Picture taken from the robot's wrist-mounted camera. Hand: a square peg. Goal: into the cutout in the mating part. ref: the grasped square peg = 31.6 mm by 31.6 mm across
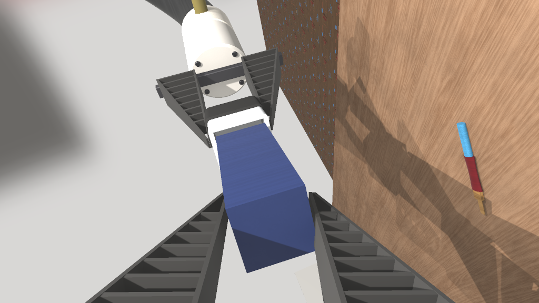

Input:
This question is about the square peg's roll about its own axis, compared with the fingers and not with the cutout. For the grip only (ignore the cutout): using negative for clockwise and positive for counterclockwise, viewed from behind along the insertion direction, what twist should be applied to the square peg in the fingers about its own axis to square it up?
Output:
-13.3°
